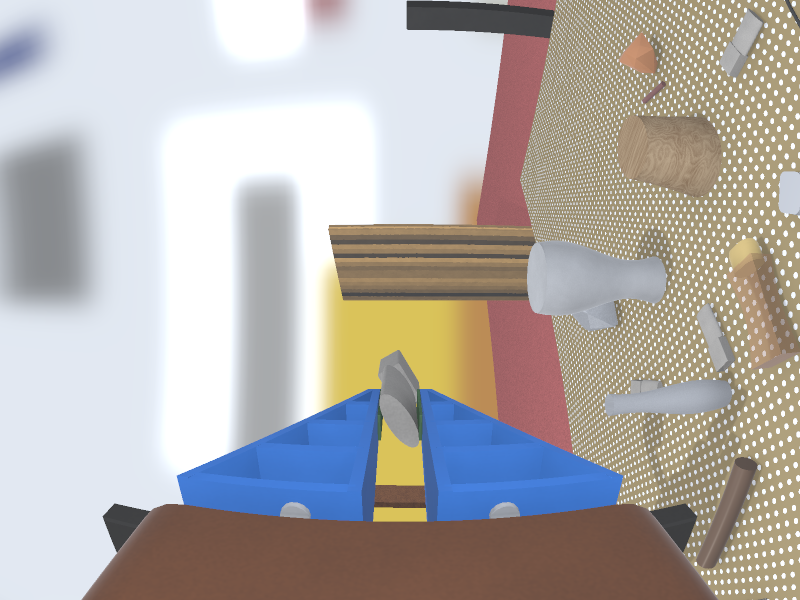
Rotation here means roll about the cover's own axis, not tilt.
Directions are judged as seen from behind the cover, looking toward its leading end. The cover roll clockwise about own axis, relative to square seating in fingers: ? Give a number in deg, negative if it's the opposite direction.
-30.2
